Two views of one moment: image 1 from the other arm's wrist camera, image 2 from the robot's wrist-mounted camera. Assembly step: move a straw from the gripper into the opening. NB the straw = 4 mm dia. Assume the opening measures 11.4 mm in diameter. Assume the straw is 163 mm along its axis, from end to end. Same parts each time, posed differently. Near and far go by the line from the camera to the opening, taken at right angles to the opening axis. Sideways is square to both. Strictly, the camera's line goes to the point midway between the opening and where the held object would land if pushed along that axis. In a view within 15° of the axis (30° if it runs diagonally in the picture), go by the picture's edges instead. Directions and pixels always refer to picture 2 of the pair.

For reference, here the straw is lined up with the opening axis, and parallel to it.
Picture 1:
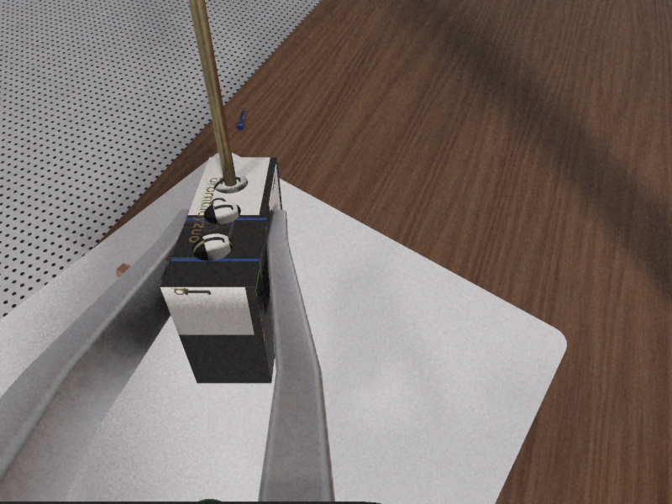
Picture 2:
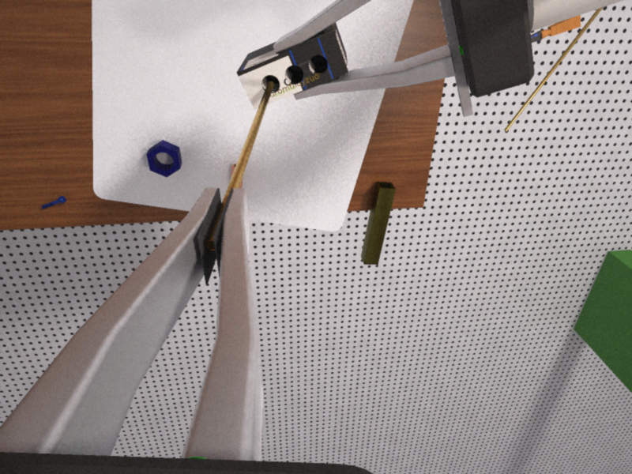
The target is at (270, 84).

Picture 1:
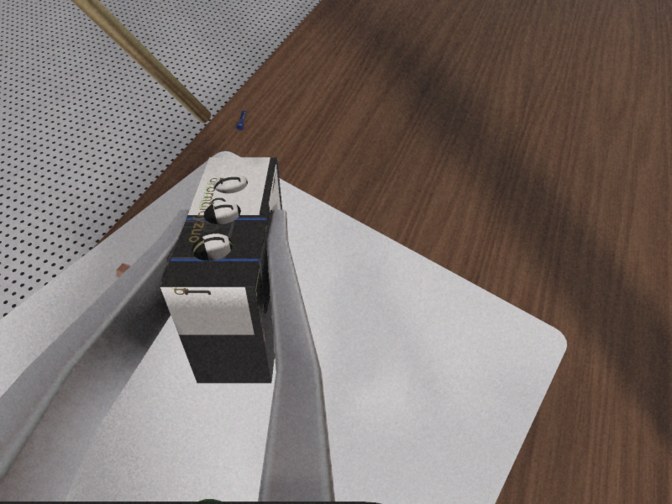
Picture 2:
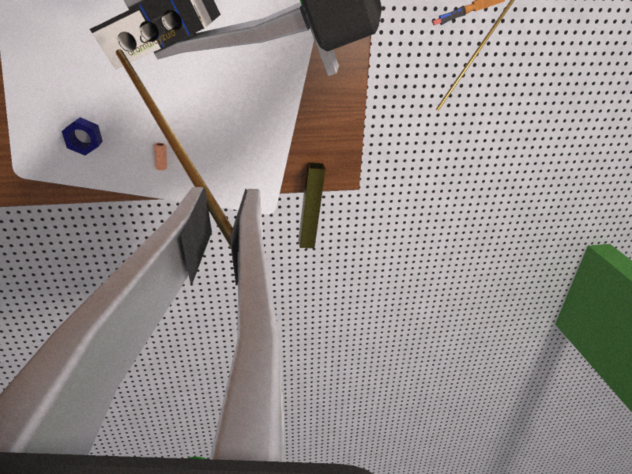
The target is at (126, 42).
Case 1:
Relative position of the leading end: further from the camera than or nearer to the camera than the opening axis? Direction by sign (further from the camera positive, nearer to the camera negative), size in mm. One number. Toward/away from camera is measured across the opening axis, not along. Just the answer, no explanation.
-5.7
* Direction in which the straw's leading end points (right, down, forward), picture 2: [-0.50, -0.63, 0.59]

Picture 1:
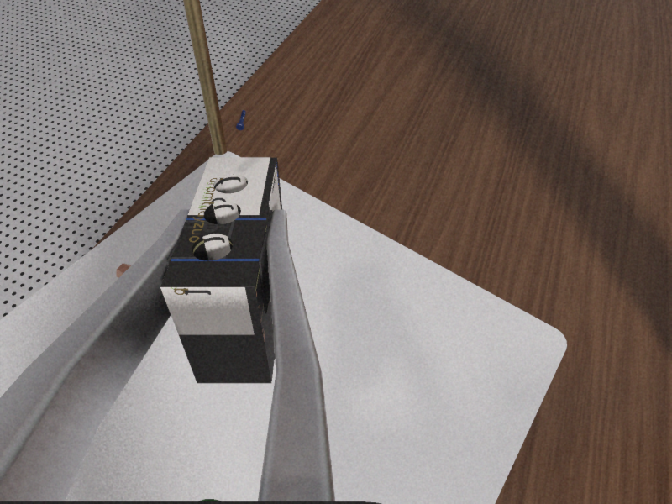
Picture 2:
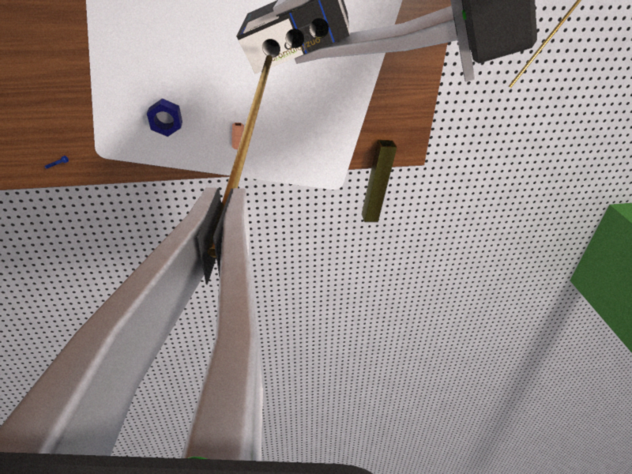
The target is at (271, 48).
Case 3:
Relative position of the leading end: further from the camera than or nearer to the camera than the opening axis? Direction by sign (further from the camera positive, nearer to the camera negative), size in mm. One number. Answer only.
1.5
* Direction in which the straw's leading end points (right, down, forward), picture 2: [0.03, -0.67, 0.74]

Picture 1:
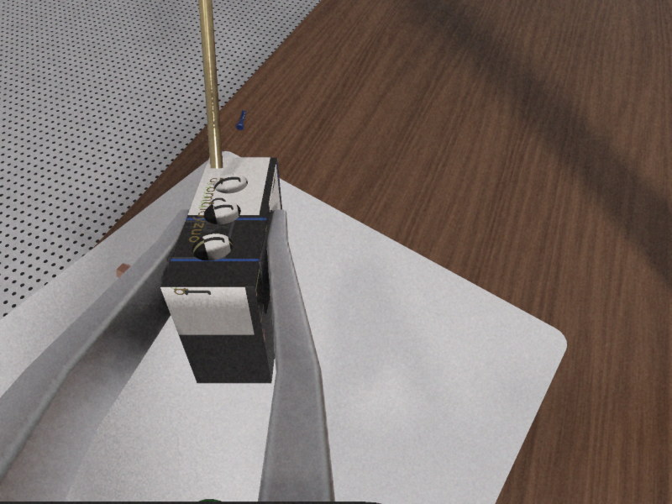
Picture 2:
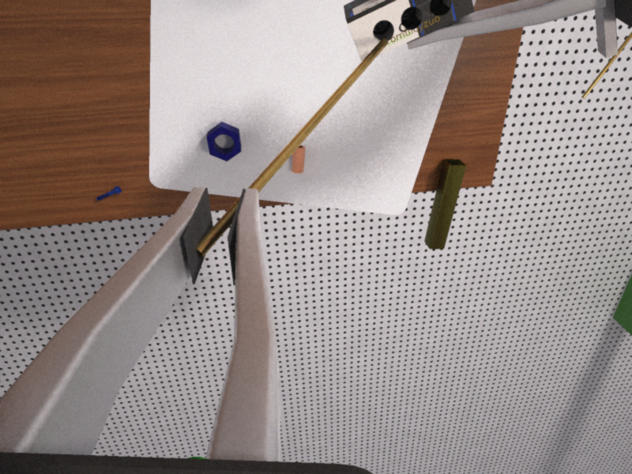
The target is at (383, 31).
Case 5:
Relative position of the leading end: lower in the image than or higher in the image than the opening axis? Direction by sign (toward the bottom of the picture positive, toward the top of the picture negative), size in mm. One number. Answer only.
4.4
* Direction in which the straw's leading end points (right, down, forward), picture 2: [0.46, -0.67, 0.58]

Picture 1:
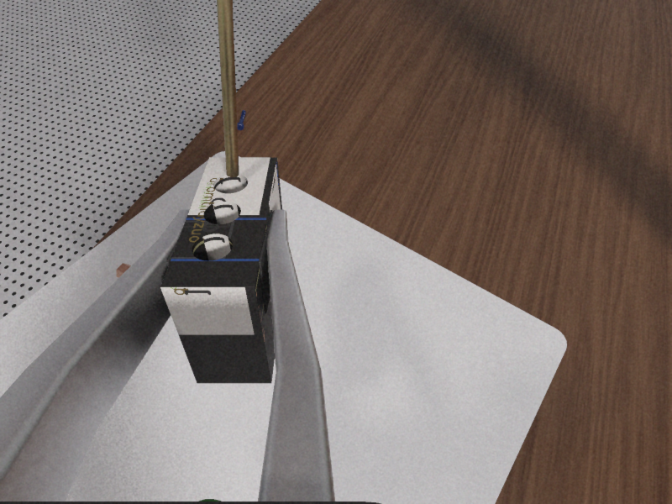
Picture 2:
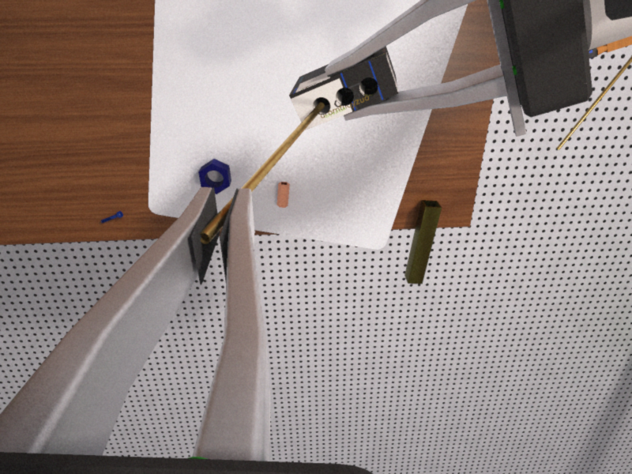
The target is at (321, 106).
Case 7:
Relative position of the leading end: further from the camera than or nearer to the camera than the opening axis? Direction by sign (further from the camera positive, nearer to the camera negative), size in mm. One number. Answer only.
-1.5
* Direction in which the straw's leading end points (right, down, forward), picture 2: [0.23, -0.50, 0.84]
